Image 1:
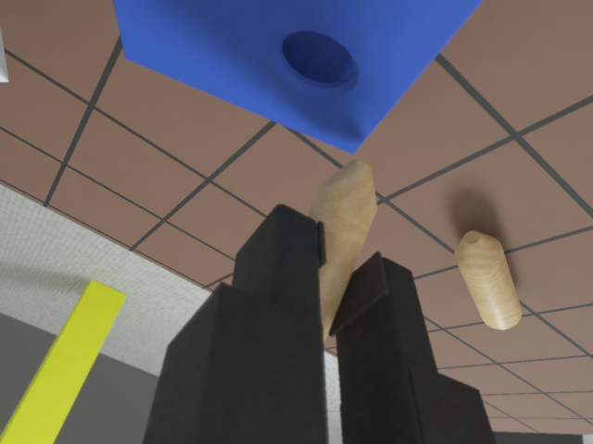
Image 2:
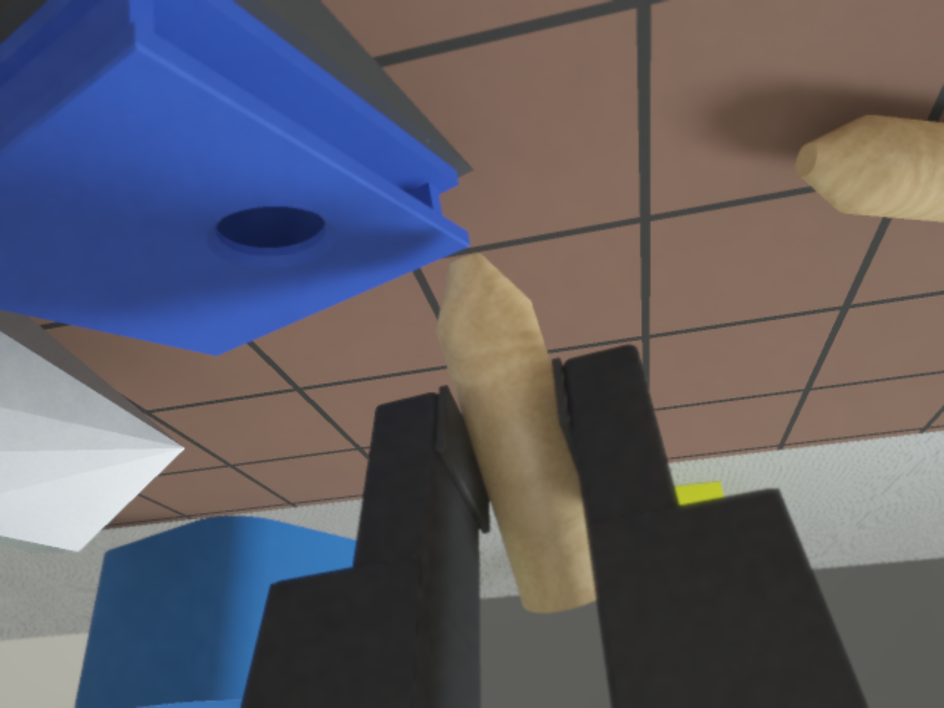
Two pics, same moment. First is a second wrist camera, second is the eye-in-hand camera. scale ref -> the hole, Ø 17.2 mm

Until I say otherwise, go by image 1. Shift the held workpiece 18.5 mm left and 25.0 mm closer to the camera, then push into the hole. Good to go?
No. Tilt the held workpiece's rear end 3° right and 17° closer to the camera, pivoting on its tip. Then make that move, and slide it straight in.
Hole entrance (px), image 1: (314, 66)
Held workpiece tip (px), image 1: (361, 164)
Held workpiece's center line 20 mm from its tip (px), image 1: (334, 232)
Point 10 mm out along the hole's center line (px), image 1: (300, 102)
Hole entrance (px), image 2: (273, 239)
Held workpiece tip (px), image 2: (465, 259)
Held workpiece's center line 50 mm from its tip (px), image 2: (554, 540)
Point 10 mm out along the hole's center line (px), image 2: (278, 296)
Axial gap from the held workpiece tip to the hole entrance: 5.3 mm
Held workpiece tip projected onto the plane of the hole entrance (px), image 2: (460, 231)
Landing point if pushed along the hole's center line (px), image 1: (366, 148)
